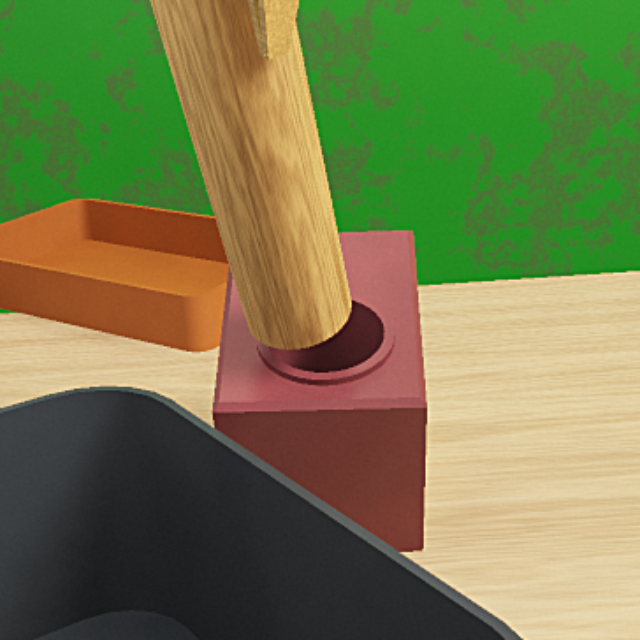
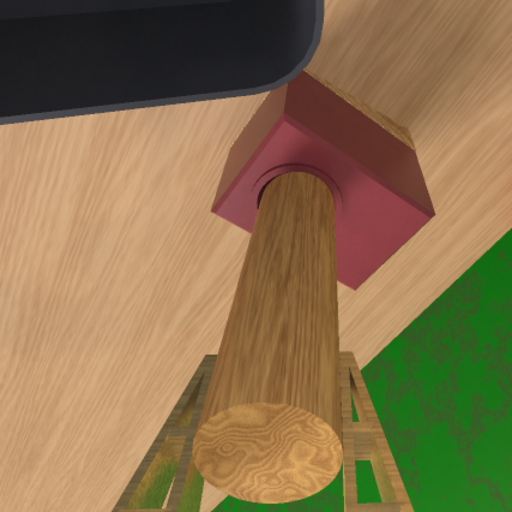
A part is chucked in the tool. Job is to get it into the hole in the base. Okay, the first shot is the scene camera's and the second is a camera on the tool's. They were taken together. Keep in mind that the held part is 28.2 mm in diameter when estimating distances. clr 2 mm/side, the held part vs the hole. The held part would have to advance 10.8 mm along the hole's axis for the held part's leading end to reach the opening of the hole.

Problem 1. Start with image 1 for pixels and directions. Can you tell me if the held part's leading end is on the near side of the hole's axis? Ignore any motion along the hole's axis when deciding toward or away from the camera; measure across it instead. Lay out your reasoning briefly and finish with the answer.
Image 1: leading end at (298, 310), hole at (325, 333)
Image 2: leading end at (297, 206), hole at (296, 205)
Let g be the gap along the axis, d the offset away from image 1's camera, and s the offset to the right in image 1
s ≈ -6.8 mm
In image 1 it looks 6.4 mm out along the axis: 0.77 g + 0.64 d + 0.01 s = 6.4
In image 2 it looks 0.6 mm across the axis (right is positive): 0.88 d - 0.47 s = 0.6
Solving: g = 10.9 mm, d = -2.9 mm
Final answer: yes
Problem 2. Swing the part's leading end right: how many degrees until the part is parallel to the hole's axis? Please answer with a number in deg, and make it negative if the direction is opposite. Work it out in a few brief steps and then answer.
Leading end at (298, 310)
50 mm back along its center line: (260, 157)
If it were straight, that would be at (286, 142)
The difference has a component of 26.6 px left
At about 4.29 px/mm, that's 26.6 / 4.29 = 6.2 mm
Its tail end leans asin(6.2 / 50) = 7° that way, so its leading end points right
Final answer: -7
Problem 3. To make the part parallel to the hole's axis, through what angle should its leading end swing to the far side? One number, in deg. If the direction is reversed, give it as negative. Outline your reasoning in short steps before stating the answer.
If it were straight, the part would be seen about 52° from end-on
It's seen about 47° from end-on
Its tail end leans 52 - 47 = 5° to the near side, so its leading end points to the far side
Final answer: -5
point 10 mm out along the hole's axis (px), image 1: (323, 304)
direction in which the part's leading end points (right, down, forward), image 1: [0.19, 0.64, 0.75]
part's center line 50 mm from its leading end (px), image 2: (289, 279)
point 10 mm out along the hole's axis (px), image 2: (295, 220)
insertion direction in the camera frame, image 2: [-0.02, -0.59, 0.81]
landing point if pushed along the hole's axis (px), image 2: (298, 190)
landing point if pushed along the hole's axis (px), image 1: (300, 341)
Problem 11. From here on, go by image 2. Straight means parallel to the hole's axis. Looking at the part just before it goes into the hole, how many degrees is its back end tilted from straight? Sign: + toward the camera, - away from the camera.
+9°
